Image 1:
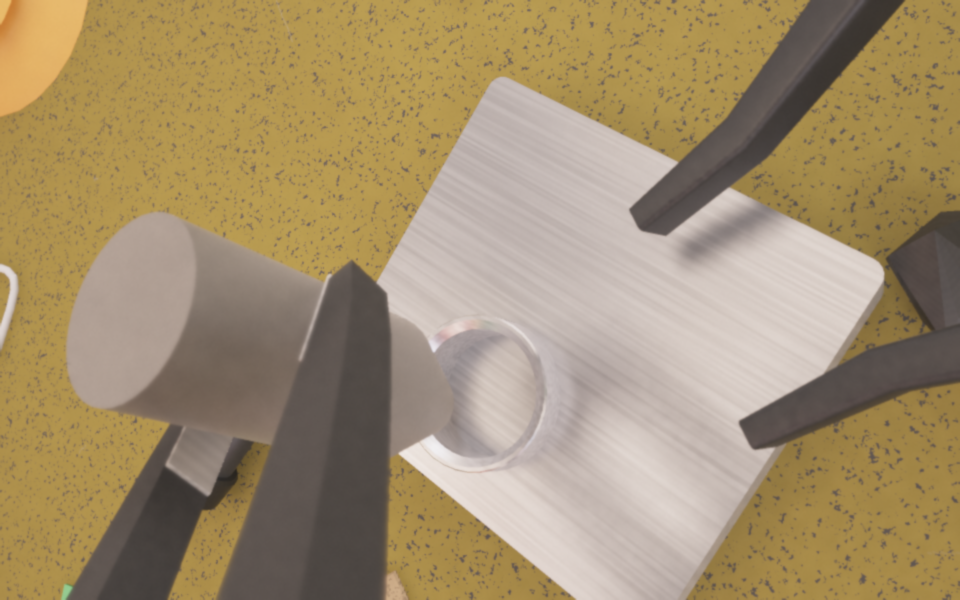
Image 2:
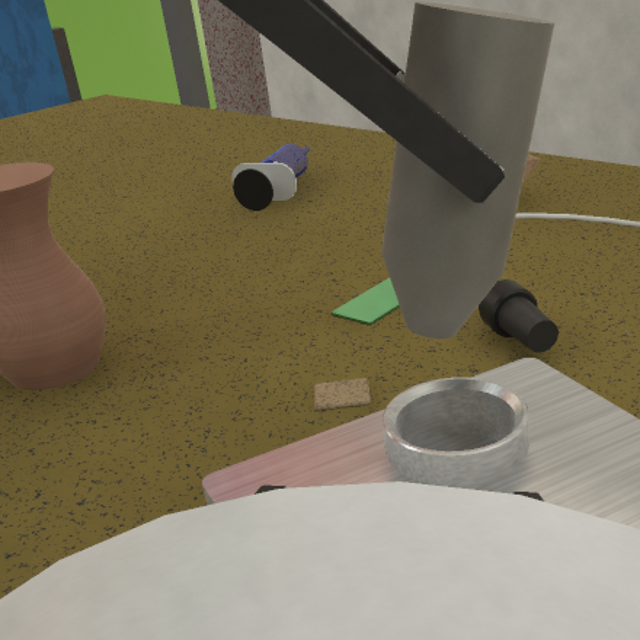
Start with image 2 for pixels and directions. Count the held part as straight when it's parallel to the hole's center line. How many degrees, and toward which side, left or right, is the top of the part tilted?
13 degrees, right

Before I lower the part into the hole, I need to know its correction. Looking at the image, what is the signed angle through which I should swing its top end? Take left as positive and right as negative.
13°

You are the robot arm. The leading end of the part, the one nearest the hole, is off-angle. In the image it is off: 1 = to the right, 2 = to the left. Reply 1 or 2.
2

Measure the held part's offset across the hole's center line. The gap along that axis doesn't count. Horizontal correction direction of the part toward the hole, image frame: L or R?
R

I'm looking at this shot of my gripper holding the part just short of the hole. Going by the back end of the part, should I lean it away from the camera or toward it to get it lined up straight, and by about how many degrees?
Toward the camera, 4°

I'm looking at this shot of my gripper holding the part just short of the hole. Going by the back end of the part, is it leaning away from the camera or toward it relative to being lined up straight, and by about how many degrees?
Away from the camera, 4°
